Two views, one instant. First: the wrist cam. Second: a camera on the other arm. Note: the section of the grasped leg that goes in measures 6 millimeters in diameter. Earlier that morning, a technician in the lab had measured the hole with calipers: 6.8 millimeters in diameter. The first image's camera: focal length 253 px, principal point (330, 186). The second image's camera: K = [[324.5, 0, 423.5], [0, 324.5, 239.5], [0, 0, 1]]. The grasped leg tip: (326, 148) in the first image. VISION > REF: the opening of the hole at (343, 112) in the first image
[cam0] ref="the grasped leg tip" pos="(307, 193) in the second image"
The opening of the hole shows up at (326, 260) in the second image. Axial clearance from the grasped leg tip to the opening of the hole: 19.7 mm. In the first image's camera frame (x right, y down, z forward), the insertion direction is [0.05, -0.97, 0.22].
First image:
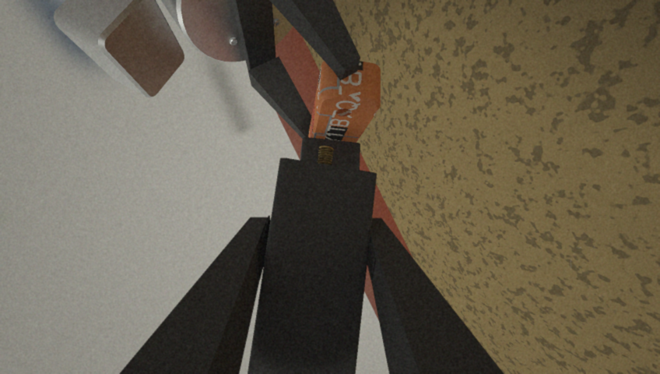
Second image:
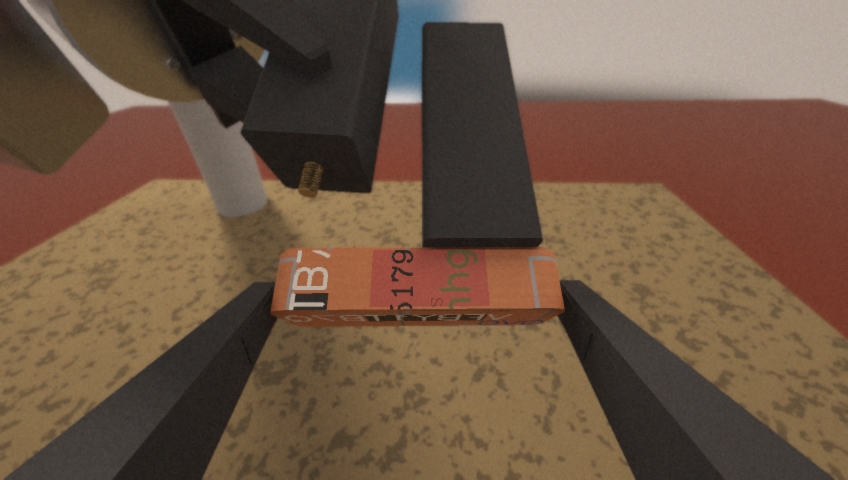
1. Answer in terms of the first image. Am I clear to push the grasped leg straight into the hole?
No. Swing the grasped leg's back end 4 degrees to the right and 5 degrees nearer to the camera, pivoting on its leading end. Move the grasped leg 6.6 mm to the right and 7.4 mm further from the camera. Then guide it straight in.
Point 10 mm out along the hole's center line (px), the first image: (343, 134)
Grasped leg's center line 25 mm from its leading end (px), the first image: (318, 211)
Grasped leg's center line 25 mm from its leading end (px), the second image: (322, 129)
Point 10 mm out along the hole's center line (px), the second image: (329, 231)
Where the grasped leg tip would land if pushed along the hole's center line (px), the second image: (298, 251)
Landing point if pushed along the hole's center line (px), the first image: (328, 103)

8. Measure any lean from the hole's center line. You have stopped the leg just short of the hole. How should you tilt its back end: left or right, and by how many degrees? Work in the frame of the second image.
Left, 4°

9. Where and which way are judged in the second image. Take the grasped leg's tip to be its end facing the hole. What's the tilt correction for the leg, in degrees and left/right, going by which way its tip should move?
4° right

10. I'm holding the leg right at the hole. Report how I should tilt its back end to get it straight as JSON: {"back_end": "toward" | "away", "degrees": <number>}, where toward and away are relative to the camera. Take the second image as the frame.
{"back_end": "away", "degrees": 5}

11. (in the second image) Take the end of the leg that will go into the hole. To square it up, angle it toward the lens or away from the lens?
Toward the lens
